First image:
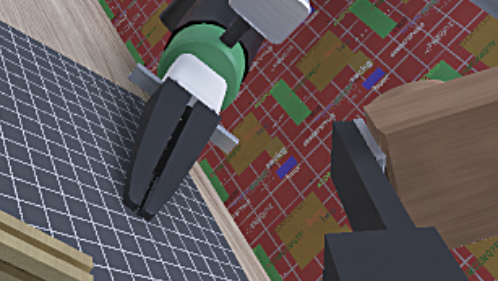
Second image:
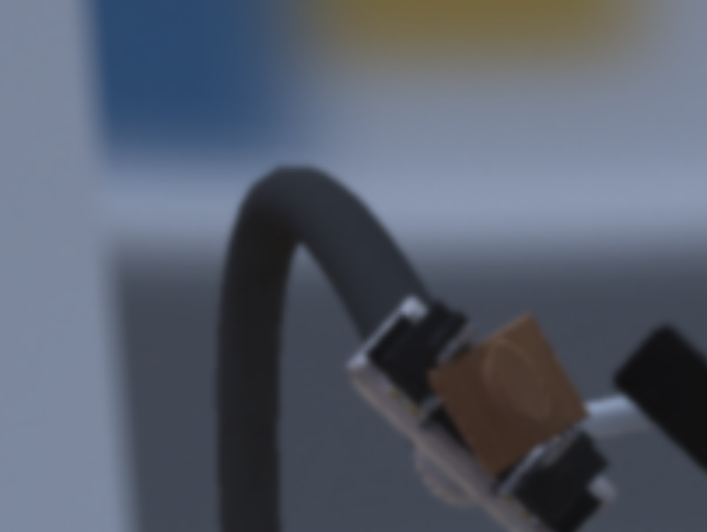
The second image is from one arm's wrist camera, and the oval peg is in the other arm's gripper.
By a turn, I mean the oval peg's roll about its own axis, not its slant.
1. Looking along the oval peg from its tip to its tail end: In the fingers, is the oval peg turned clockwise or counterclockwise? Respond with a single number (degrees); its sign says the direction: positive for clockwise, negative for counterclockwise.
16

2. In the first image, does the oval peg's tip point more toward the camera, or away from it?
Away
